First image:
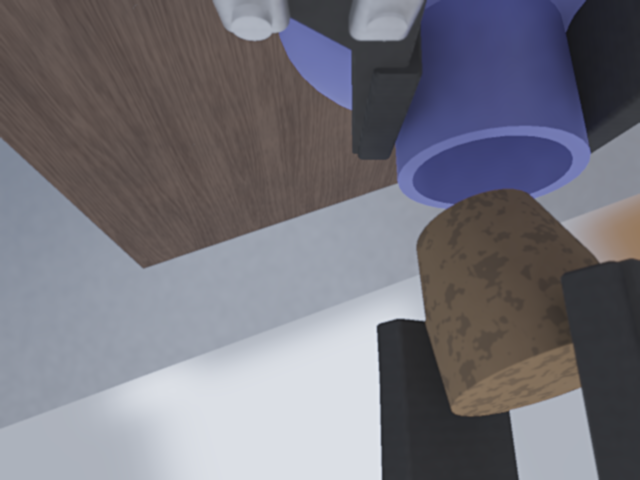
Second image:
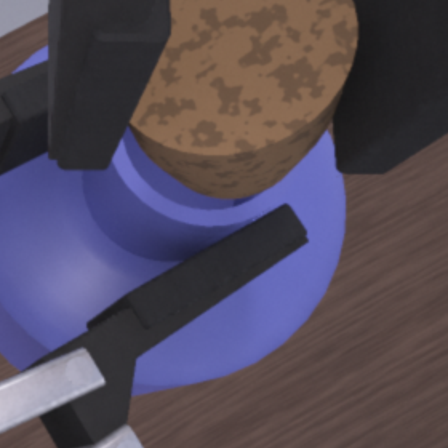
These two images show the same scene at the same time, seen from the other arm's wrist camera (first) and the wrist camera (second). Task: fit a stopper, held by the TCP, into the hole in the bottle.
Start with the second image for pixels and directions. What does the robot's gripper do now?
Tilt the stopper's rear end 20° right and 3° down in the image, pivoting on its leading end. Move the stopper 5.3 mm up in the image. Then guide it straight in.

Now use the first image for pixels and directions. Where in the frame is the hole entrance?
[489, 175]

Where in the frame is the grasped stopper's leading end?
[475, 230]

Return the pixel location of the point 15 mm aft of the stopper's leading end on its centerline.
[512, 304]

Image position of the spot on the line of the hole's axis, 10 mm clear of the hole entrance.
[495, 224]

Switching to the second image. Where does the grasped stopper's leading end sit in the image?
[231, 131]

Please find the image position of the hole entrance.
[205, 128]

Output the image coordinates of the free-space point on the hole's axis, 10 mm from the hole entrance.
[224, 104]

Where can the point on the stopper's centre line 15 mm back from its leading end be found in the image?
[227, 87]

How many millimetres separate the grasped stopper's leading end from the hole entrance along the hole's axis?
12.1 mm

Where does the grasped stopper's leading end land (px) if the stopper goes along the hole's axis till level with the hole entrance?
[208, 158]

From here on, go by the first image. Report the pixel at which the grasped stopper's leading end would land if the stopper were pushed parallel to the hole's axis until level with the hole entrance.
[468, 168]

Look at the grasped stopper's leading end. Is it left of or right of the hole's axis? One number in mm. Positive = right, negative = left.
-3.5
